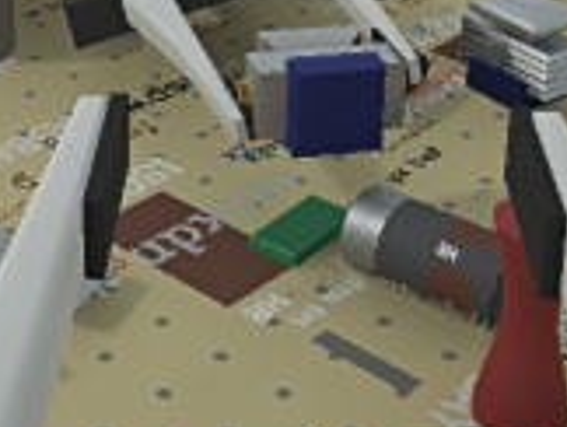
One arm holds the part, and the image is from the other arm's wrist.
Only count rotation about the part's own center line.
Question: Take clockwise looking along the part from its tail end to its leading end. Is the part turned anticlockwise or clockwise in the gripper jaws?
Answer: Anticlockwise

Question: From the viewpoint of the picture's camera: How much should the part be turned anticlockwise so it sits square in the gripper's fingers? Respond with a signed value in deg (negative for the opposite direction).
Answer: 15

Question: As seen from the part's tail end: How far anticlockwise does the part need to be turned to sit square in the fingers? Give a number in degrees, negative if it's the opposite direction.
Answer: -15

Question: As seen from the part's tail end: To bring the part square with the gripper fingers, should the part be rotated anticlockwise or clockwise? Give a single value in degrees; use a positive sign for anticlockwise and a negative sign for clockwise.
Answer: -15
